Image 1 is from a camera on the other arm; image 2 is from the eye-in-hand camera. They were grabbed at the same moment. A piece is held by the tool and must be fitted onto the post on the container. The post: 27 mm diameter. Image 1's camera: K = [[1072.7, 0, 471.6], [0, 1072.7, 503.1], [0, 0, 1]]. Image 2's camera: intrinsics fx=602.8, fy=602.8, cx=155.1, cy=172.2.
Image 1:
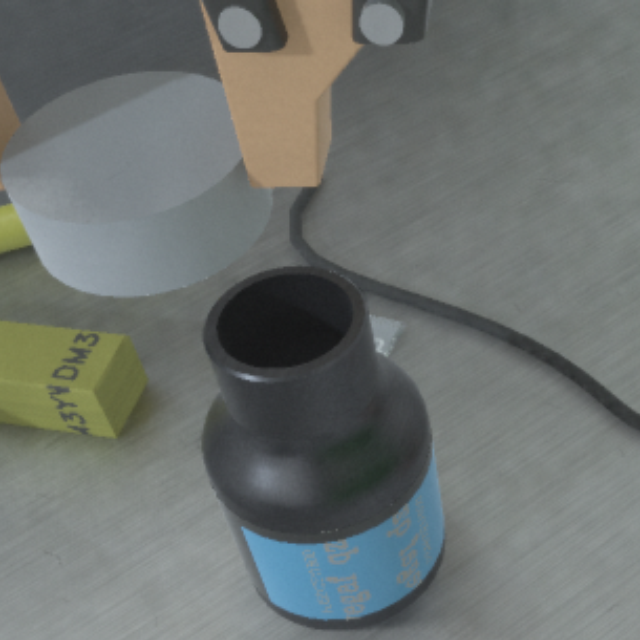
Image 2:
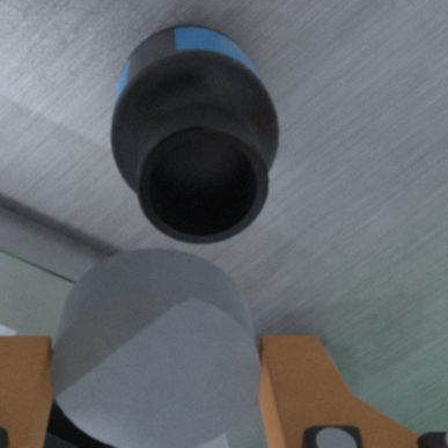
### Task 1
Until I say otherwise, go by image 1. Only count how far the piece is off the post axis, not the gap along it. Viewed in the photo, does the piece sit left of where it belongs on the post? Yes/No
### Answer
Yes

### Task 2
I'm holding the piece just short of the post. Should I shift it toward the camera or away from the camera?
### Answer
I should shift it away from the camera.

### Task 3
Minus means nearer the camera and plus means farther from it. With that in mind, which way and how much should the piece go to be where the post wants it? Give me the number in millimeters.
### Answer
+6.6 mm

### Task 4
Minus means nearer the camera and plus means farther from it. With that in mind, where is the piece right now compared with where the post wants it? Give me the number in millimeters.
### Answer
-6.6 mm
